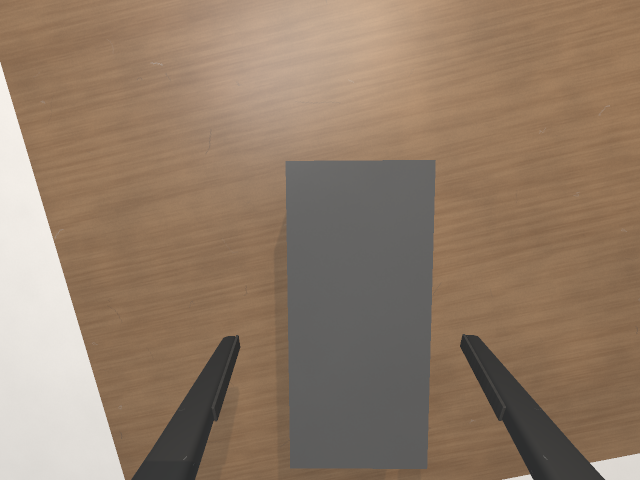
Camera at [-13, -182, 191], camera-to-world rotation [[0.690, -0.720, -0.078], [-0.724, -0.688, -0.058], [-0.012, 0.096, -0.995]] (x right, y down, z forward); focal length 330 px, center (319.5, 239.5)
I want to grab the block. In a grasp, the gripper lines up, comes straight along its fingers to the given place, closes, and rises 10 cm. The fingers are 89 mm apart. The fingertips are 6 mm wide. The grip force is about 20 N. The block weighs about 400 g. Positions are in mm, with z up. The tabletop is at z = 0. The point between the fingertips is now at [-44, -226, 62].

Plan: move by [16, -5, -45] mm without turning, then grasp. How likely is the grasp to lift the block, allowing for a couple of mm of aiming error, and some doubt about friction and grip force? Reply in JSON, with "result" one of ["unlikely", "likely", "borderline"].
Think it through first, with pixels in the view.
Open fingertips: [287, 293] and [453, 292]
Their height above the table: 17 mm
Way in: clear.
The fingers overlap it by 45 mm from their tips.
Width at the pads: 58 mm
Once gripped, the pads press on it head-on.
Weight: about 400 g
Center of mass: [353, 301]
The pads can hold that.
Answer: {"result": "likely"}

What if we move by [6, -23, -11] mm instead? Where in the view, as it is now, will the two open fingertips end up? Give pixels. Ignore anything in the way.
[292, 357] and [497, 356]

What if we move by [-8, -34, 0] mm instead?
[286, 408] and [504, 408]

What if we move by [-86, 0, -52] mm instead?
[163, 407] and [316, 407]

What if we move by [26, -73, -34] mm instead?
[394, 374] and [568, 373]

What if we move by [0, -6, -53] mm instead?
[271, 310] and [429, 309]

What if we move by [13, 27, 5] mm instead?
[206, 274] and [441, 273]

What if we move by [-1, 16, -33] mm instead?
[231, 295] and [409, 293]
